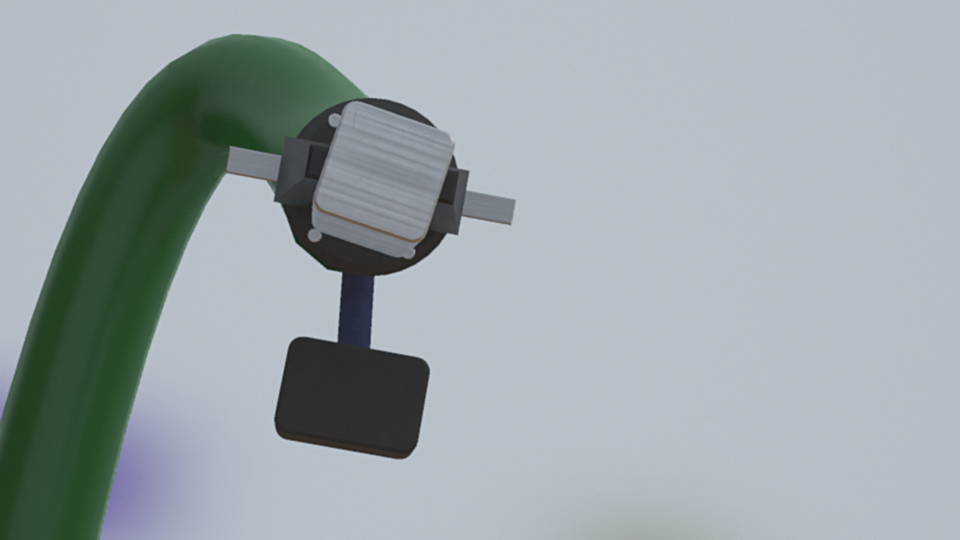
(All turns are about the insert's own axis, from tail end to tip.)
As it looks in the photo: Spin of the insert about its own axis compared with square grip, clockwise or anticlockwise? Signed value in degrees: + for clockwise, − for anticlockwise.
9
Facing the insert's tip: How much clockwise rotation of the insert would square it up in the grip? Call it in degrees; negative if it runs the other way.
-9
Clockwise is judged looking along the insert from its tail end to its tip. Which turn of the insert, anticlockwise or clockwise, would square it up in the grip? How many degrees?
clockwise, 9 degrees
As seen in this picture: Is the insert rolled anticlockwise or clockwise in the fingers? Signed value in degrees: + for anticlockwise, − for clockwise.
-9
